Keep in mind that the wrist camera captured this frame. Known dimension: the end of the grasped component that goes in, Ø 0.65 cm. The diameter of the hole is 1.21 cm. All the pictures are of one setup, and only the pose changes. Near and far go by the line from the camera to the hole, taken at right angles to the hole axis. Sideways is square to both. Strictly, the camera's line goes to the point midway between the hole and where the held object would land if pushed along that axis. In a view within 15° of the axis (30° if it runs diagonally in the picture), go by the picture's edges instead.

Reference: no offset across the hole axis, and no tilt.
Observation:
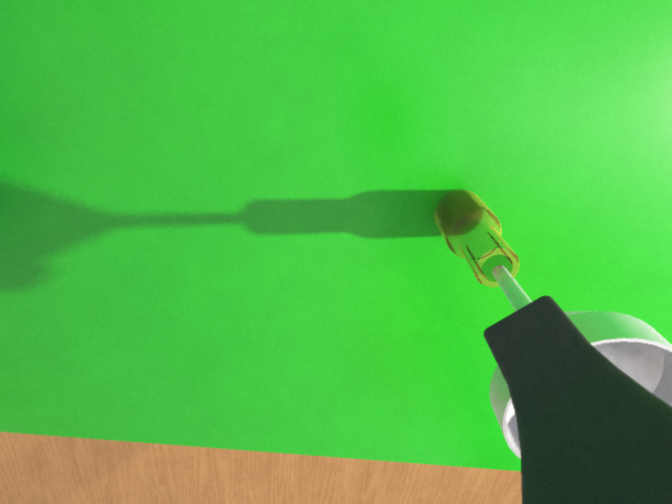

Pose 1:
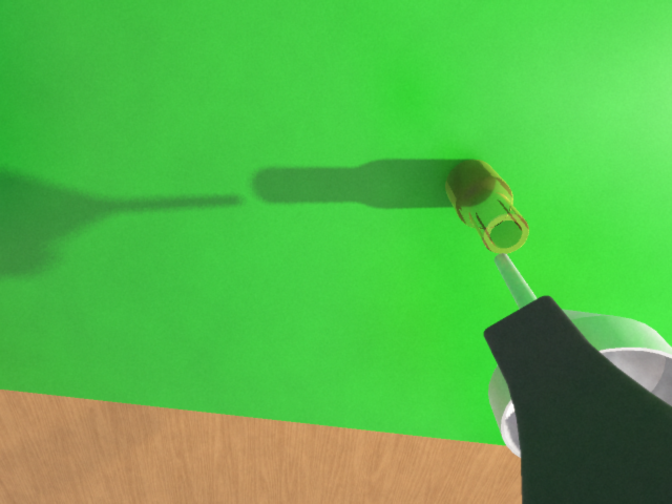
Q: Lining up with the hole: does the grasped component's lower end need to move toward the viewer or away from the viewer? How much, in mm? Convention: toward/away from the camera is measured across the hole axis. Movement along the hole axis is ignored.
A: toward, 3.7 mm

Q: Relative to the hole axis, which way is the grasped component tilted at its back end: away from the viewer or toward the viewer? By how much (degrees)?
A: away, 4°
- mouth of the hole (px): (505, 234)
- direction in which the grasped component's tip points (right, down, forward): [0.00, -0.53, 0.85]
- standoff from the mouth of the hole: 7.3 mm

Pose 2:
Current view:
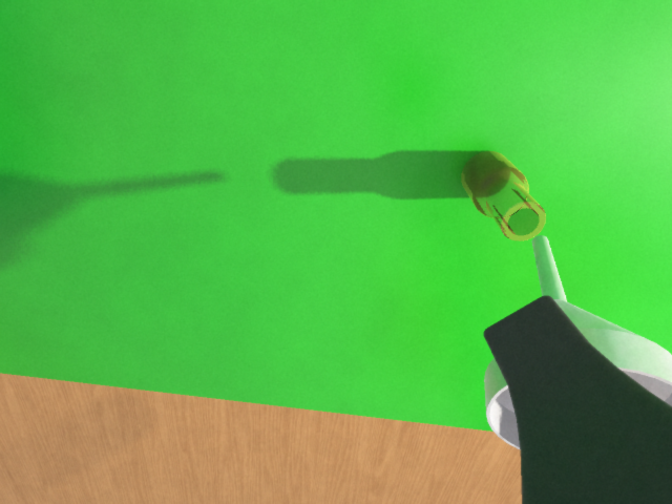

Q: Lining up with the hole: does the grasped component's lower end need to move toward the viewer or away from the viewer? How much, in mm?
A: away, 0.6 mm

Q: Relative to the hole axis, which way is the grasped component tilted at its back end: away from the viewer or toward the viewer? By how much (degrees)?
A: away, 3°
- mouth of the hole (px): (523, 222)
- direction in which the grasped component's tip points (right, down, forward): [0.20, -0.65, 0.74]
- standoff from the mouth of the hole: 17.6 mm

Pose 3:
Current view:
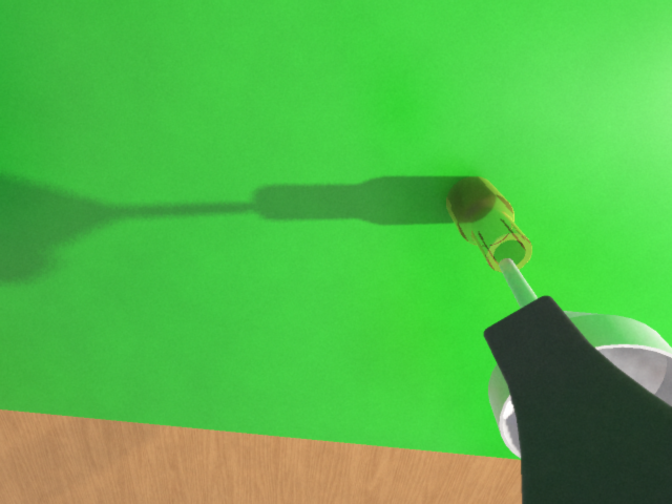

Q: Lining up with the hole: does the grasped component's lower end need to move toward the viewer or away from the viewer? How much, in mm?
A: toward, 0.1 mm

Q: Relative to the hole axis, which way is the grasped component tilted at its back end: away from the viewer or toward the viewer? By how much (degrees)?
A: away, 1°
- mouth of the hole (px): (509, 254)
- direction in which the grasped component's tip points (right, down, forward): [0.04, -0.50, 0.87]
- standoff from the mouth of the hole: 4.3 mm

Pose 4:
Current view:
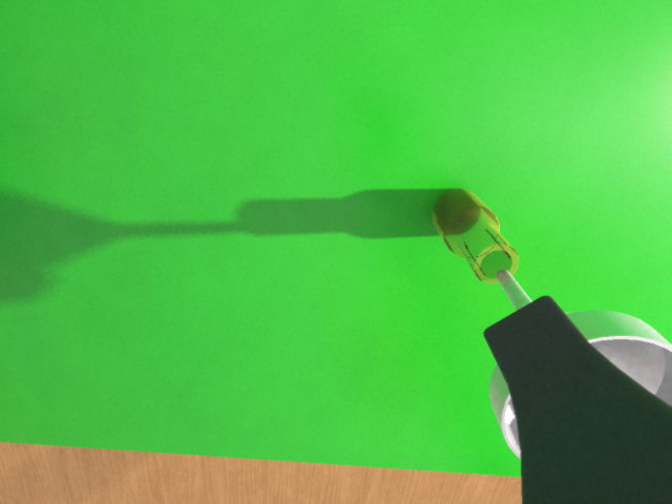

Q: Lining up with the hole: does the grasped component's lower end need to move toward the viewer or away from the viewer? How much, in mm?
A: toward, 4.9 mm

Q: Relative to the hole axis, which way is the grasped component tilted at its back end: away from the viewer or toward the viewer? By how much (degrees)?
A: toward, 2°
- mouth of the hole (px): (496, 264)
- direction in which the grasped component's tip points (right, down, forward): [0.03, -0.42, 0.90]
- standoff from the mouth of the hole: 1.0 mm
